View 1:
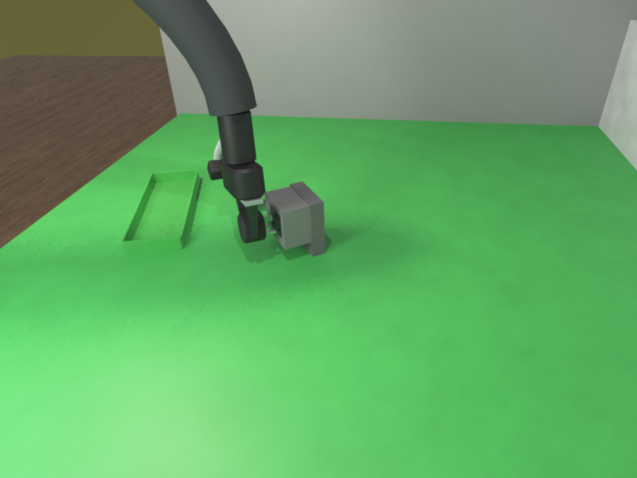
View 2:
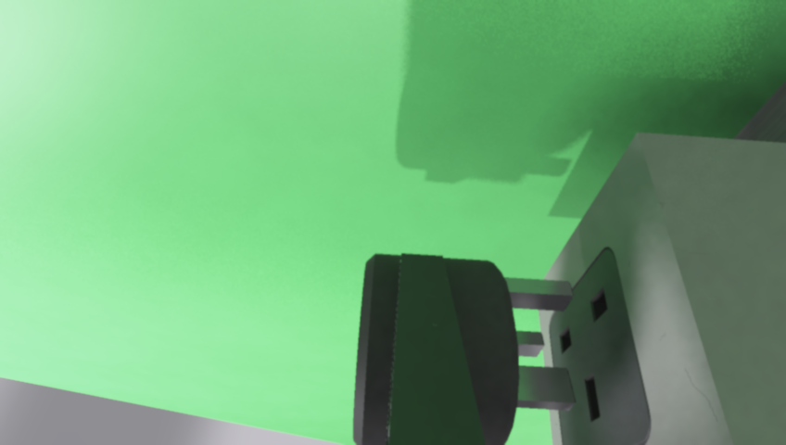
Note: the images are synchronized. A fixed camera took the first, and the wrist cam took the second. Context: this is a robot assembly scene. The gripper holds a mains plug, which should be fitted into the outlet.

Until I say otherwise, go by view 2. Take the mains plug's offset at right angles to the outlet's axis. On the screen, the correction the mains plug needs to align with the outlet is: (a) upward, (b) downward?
(b) downward

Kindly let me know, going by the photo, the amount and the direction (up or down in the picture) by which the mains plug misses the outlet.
Up, 0.8 mm

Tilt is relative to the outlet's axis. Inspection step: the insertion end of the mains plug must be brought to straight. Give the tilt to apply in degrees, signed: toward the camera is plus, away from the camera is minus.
2°

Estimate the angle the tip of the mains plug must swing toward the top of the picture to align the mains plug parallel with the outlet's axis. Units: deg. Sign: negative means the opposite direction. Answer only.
-1

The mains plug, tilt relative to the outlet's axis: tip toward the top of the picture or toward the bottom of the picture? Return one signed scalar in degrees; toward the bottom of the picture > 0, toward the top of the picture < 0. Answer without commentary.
-1

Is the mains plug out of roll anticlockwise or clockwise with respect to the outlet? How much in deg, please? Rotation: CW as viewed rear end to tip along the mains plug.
10° anticlockwise

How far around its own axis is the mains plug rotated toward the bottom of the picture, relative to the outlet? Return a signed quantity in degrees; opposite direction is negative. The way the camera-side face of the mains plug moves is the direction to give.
-10

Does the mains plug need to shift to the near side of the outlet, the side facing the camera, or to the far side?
near

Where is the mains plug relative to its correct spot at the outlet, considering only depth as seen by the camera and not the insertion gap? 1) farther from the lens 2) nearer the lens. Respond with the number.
1
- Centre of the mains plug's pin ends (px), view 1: (272, 222)
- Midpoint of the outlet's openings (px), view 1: (275, 220)
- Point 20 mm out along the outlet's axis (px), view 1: (262, 224)
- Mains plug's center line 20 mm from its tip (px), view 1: (259, 225)
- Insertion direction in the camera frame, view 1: [0.91, -0.26, 0.34]
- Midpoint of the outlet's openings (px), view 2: (586, 363)
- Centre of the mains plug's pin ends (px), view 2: (562, 357)
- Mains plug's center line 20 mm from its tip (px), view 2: (476, 352)
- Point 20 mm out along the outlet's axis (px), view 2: (499, 355)
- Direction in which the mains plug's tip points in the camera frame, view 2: [1.00, 0.06, 0.02]
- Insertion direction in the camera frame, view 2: [1.00, 0.08, -0.02]
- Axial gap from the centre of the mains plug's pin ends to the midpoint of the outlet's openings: 5.1 mm
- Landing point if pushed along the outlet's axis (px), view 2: (584, 359)
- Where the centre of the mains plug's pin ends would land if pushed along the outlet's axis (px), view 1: (276, 221)
